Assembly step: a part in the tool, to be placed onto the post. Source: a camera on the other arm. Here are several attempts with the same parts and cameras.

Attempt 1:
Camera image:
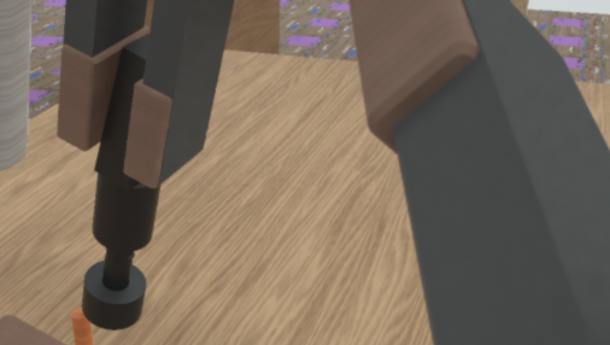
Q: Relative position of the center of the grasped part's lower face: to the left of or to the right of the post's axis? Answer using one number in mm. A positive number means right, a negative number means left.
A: +8
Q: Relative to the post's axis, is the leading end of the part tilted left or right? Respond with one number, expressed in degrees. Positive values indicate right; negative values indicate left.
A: -9
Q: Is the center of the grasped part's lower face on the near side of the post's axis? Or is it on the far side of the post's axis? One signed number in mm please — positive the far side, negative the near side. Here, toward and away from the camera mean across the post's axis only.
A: -5

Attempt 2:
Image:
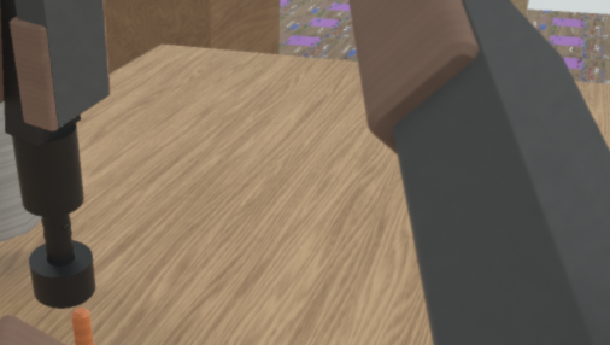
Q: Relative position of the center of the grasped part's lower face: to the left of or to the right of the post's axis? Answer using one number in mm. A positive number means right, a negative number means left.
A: -3
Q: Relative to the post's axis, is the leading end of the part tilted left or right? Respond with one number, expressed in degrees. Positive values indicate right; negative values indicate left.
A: 0
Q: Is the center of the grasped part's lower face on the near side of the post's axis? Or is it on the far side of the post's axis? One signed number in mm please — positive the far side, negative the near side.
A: -3

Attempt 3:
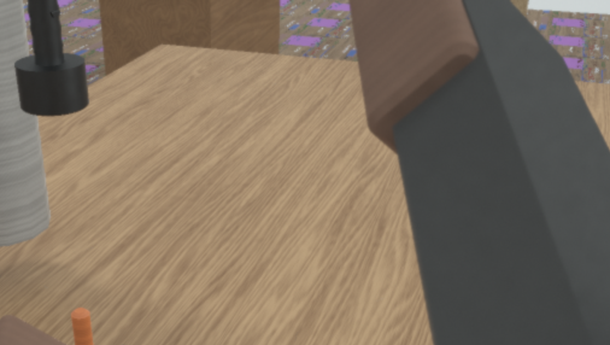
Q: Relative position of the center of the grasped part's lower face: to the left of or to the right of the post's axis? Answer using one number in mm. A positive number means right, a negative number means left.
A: 0
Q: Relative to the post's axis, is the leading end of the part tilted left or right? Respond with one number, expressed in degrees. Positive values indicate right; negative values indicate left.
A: 0
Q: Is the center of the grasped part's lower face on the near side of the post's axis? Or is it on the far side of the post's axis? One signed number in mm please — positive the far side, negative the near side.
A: 0

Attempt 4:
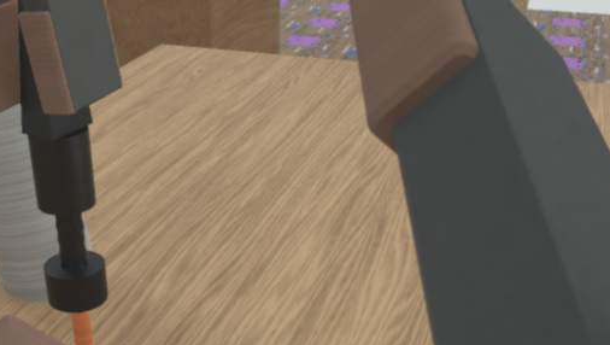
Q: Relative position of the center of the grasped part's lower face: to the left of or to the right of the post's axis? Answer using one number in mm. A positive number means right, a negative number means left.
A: 0
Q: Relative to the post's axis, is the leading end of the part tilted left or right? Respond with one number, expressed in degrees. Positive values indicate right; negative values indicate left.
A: 0
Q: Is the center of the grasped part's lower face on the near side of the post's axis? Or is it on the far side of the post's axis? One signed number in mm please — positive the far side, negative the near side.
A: 0

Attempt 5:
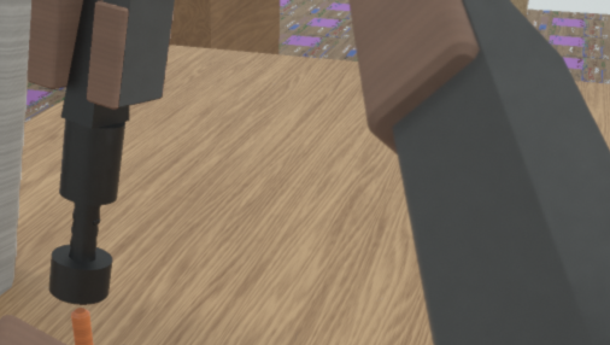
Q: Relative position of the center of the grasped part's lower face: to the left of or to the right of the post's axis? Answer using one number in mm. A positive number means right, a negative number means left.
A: 0
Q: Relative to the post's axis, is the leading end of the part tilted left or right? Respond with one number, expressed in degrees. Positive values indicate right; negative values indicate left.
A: -11
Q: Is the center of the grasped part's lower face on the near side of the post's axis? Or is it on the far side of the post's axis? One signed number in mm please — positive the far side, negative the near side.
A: +1
